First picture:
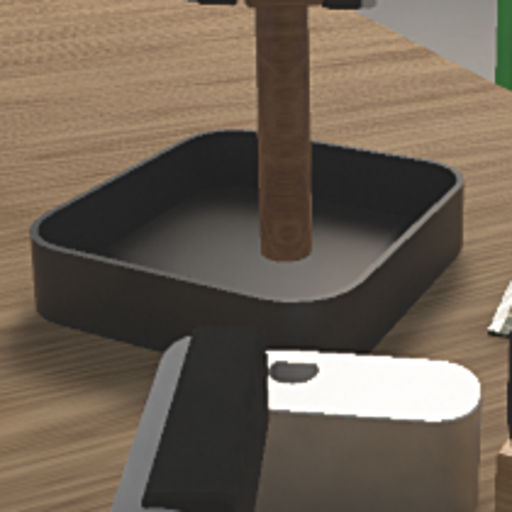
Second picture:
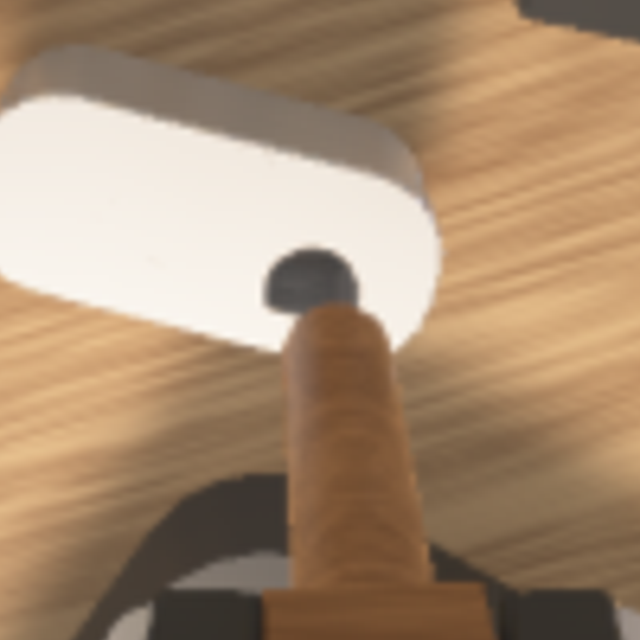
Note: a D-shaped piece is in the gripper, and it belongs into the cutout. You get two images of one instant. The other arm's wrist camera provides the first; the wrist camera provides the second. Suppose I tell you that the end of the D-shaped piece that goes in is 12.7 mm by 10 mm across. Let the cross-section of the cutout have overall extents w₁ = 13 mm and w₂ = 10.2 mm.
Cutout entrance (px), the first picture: [293, 370]
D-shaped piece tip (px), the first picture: [286, 252]
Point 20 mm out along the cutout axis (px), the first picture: [292, 300]
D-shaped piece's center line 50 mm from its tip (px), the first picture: [282, 54]
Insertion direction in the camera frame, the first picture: [-0.01, 0.97, 0.25]
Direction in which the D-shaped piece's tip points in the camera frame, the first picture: [0.00, 0.98, 0.20]
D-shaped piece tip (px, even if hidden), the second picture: [336, 352]
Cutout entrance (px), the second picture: [311, 293]
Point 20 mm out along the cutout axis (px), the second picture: [317, 348]
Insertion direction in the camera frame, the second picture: [-0.07, -0.26, 0.96]
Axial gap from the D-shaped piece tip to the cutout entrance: 36.2 mm
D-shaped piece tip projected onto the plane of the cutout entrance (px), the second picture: [323, 250]
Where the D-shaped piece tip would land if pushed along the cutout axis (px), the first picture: [288, 383]
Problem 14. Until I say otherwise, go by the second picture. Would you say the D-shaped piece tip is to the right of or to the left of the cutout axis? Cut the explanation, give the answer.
Right
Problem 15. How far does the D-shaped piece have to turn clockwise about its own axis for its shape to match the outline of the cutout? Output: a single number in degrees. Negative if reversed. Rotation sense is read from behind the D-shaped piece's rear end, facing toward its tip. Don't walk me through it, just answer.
16
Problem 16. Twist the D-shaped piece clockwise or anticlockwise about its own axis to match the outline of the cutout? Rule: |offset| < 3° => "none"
Clockwise
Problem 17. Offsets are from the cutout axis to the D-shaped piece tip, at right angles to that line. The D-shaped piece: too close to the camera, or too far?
Too close
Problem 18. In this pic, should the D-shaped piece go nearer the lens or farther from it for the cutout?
Farther
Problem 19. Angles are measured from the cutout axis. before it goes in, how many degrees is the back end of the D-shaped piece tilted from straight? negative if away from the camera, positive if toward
-3°
